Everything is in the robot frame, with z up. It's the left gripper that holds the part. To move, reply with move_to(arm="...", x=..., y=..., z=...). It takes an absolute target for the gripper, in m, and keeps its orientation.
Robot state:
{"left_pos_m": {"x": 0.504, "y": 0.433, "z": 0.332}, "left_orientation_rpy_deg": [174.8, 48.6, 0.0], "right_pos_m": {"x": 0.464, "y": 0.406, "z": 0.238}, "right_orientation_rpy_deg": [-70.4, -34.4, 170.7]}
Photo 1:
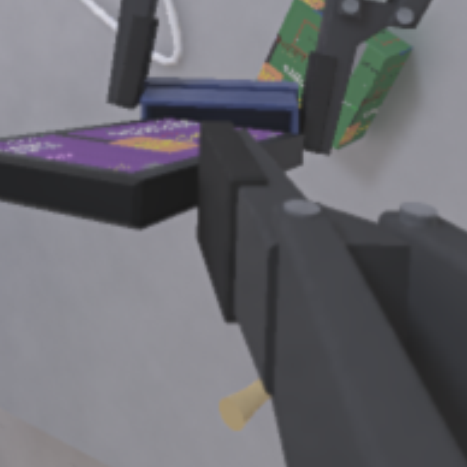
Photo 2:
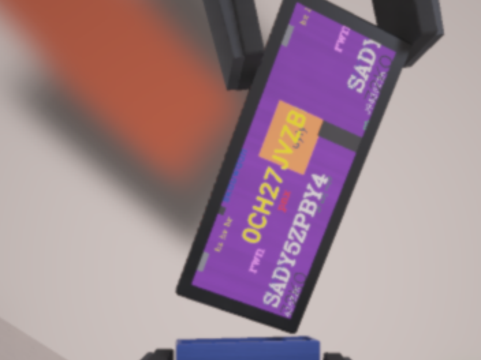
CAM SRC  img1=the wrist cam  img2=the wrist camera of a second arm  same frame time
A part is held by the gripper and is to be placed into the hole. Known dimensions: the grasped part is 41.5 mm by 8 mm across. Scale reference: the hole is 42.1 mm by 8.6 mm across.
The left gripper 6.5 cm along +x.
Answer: move_to(arm="left", x=0.569, y=0.433, z=0.332)
